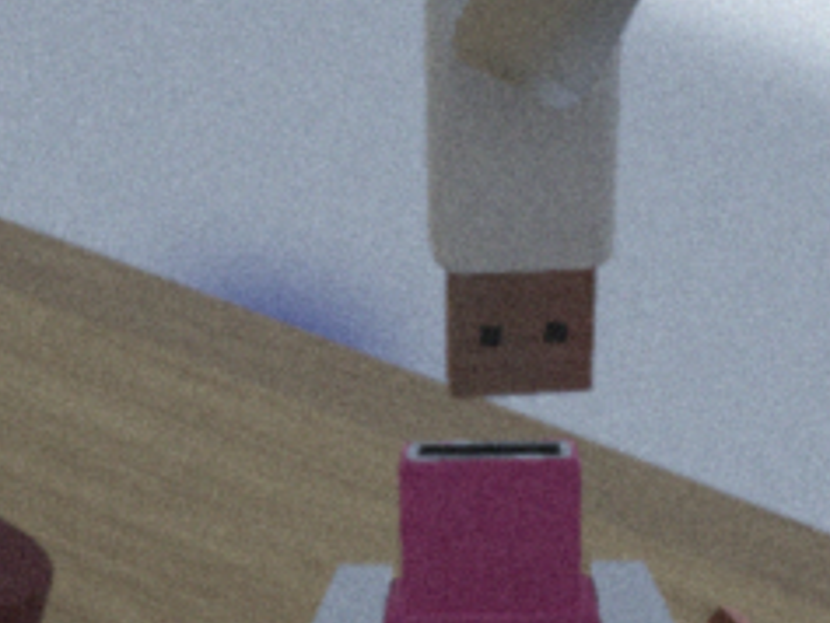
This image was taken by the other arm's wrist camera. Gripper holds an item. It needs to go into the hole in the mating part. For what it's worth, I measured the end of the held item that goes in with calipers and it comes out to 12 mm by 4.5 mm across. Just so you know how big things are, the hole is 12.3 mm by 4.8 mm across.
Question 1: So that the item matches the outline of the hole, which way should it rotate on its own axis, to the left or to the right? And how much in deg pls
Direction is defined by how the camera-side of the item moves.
7.0° left

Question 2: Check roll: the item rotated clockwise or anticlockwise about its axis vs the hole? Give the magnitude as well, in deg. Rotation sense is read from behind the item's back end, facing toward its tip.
7.0° anticlockwise

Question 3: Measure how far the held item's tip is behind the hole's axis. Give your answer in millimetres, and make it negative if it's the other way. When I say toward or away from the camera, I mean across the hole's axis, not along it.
-1.2
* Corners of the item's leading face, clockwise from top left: (445, 377), (583, 369), (593, 392), (450, 400)
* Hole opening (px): (489, 450)
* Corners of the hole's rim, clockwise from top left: (418, 445), (559, 442), (562, 455), (416, 458)
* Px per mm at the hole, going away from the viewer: 2.7

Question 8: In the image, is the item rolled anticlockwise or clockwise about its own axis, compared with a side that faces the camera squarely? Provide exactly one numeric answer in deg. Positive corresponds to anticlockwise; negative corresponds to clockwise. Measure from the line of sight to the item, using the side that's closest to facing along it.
+8.6
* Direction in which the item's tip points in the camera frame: [0.01, 0.86, 0.51]
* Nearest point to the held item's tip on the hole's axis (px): (488, 382)
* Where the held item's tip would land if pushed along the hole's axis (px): (519, 453)
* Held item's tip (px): (518, 384)

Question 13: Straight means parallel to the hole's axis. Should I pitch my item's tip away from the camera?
No.

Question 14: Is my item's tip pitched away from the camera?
Yes.
